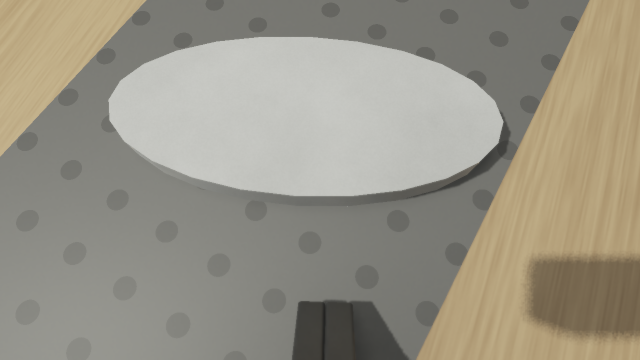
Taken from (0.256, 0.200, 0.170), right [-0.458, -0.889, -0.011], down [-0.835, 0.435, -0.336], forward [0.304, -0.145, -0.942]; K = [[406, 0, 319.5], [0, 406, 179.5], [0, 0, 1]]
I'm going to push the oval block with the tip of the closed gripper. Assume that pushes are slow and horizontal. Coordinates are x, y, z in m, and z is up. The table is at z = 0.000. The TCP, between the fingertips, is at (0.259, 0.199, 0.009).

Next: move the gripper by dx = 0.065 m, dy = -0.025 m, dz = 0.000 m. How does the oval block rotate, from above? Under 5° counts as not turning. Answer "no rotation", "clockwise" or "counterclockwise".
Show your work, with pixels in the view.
The push goes from (325, 316) to (306, 147).
In the view, it goes mostly up.
The center of mass is at (303, 118).
The push's line passes through the center of mass.
Pushing up, through the center of mass, slides it with almost no turn.
Answer: no rotation

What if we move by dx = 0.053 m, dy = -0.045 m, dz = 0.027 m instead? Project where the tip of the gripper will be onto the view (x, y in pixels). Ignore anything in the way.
(367, 120)

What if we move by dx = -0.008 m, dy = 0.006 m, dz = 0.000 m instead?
(320, 346)

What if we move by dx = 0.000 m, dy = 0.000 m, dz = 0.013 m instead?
(325, 315)
